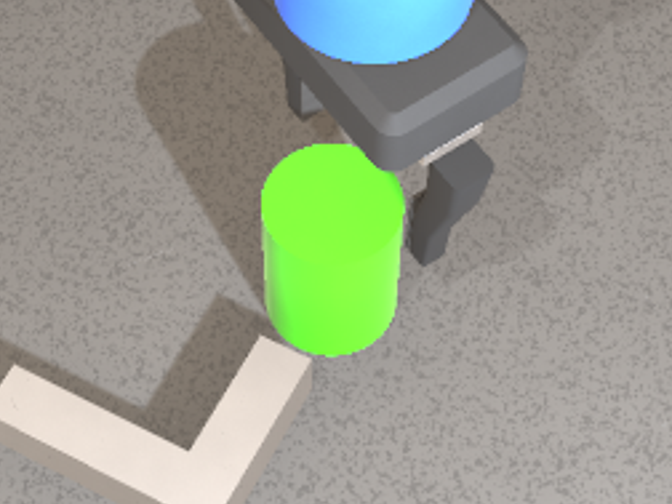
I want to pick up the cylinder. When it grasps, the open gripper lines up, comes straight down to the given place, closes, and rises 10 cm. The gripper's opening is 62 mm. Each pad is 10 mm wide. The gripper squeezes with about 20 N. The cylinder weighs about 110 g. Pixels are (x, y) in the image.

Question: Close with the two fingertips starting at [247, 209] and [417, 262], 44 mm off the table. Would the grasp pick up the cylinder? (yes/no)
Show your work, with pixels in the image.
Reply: Way in: clear.
The fingers overlap it by 22 mm from their tips.
Width at the pads: 47 mm
Once gripped, the pads press on it head-on.
Weight: about 110 g
Center of mass: [331, 252], 0 mm horizontally from the middle of where it's gripped
The pads can hold that.
Answer: yes
